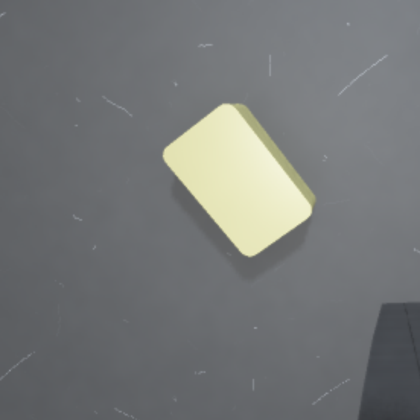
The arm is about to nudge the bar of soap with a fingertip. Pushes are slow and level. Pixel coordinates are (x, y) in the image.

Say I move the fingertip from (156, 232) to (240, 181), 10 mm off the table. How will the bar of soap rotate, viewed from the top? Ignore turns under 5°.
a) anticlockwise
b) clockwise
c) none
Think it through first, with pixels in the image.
In the image, it goes mostly right.
The center of mass is at (244, 179).
The push's line passes through the center of mass.
Pushing right, through the center of mass, slides it with almost no turn.
Answer: c
